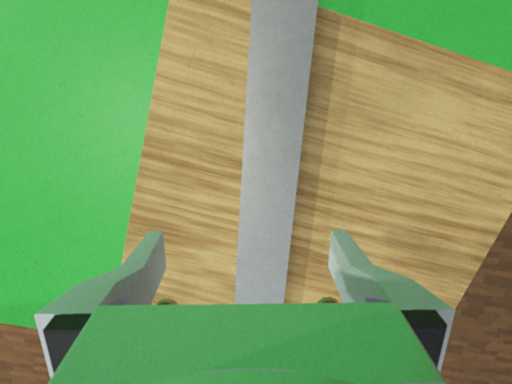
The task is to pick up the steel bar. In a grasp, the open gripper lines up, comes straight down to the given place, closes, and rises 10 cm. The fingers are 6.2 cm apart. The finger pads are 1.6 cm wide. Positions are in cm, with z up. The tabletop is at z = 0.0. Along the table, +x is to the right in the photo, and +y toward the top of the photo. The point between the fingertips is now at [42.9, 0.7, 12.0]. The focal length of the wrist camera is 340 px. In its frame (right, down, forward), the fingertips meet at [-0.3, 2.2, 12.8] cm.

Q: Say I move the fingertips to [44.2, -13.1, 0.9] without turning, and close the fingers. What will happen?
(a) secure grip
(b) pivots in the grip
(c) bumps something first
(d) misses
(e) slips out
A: b

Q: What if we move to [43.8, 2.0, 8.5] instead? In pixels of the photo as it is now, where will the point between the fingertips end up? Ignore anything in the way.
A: [267, 186]

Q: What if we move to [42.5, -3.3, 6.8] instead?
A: [241, 266]
